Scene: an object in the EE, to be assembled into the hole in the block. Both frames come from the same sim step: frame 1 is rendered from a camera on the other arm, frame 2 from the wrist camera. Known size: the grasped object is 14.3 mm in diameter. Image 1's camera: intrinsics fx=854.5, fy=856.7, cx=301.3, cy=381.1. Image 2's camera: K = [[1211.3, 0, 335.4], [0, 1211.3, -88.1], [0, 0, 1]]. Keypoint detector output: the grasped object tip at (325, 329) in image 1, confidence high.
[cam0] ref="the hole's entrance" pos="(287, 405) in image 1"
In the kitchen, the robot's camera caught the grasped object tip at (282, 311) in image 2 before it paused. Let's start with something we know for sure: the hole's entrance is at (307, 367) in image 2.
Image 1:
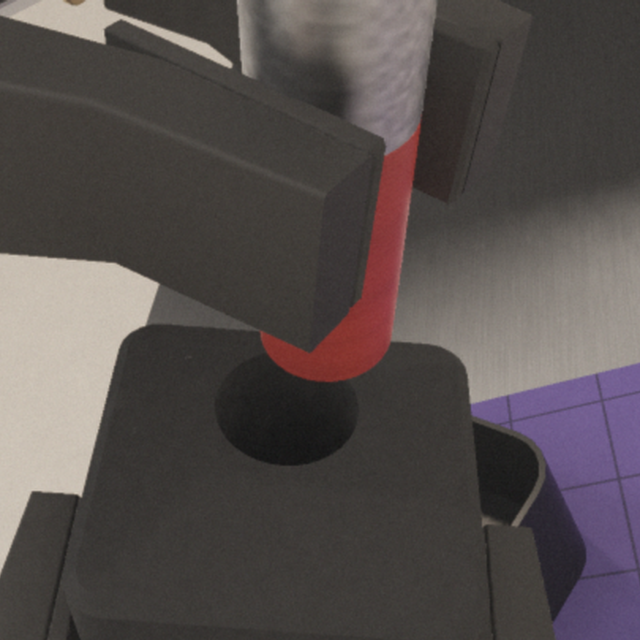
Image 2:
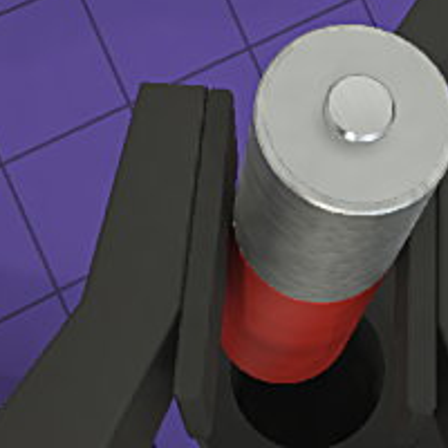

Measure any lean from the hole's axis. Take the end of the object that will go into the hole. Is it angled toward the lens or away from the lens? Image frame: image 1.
Away from the lens

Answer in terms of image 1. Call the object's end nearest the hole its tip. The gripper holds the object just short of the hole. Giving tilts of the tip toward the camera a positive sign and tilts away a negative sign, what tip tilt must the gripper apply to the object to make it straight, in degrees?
+5°

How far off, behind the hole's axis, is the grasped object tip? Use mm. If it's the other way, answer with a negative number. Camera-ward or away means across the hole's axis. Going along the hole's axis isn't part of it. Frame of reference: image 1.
1

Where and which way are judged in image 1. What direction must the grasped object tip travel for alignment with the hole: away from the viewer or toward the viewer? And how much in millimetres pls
toward, 1 mm

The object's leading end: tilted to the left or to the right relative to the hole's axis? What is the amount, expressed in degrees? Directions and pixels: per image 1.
right, 3°

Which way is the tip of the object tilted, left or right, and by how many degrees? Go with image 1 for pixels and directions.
Right, 3 degrees

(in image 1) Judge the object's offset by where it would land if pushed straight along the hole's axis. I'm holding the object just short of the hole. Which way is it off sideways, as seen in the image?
Right.

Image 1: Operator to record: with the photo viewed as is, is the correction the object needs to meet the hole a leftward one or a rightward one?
Leftward
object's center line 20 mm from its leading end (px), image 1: (330, 190)
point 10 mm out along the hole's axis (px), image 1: (290, 349)
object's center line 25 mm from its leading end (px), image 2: (312, 232)
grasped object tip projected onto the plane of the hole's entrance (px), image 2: (282, 343)
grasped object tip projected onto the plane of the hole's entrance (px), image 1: (317, 400)

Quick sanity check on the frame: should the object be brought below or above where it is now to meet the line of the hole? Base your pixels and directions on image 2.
Below

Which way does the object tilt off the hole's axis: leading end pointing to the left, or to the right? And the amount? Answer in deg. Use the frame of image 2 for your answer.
left, 6°
